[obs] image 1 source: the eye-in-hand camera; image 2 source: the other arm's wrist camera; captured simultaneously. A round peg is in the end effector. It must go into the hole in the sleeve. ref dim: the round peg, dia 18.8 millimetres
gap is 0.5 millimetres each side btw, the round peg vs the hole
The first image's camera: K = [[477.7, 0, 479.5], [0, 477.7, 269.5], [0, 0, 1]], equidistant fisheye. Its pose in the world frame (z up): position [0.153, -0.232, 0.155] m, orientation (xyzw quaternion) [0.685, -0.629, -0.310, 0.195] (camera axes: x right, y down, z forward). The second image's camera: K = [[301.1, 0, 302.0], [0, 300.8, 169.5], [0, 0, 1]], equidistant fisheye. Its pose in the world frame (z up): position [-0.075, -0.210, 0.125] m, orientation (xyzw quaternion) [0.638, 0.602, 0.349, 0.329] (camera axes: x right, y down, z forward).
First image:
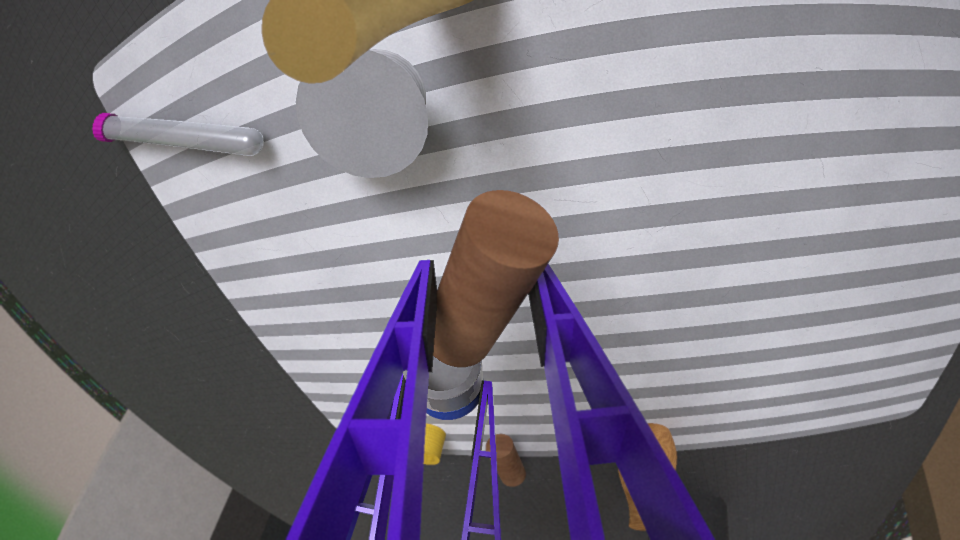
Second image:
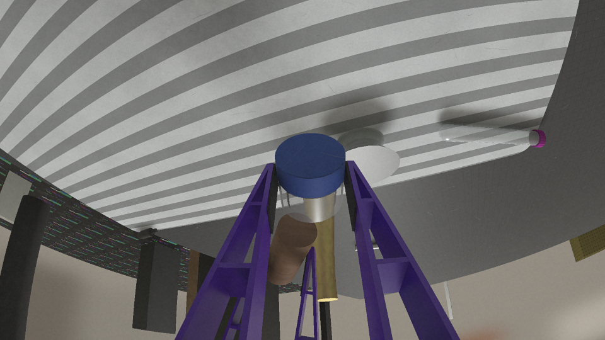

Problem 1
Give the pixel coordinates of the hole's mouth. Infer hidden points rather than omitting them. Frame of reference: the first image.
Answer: (441, 360)

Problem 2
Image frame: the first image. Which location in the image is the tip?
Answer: (458, 335)

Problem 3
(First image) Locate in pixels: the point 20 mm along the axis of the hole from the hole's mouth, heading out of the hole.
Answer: (433, 332)

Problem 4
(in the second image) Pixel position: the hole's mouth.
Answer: (311, 198)

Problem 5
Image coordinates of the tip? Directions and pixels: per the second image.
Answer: (297, 229)

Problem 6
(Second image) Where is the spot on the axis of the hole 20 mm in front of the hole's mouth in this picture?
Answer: (312, 227)

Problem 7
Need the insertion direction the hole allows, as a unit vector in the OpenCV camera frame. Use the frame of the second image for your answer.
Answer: [-0.04, -0.73, -0.68]

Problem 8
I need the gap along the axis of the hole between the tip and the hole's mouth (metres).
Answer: 0.021

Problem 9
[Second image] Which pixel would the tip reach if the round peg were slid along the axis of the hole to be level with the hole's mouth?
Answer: (294, 199)

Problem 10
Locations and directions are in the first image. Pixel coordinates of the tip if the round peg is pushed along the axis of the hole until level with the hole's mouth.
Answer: (462, 363)

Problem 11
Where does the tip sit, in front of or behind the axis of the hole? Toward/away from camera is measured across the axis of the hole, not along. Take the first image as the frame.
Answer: in front

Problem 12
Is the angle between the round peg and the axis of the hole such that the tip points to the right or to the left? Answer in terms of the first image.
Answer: left

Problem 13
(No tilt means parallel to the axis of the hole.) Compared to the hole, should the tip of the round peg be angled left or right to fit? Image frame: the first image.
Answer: Right.

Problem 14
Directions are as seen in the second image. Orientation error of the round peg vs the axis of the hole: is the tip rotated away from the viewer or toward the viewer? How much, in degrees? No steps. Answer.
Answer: 4° toward

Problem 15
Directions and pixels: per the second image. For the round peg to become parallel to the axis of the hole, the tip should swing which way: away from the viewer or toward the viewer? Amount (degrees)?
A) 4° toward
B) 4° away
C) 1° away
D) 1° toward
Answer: B
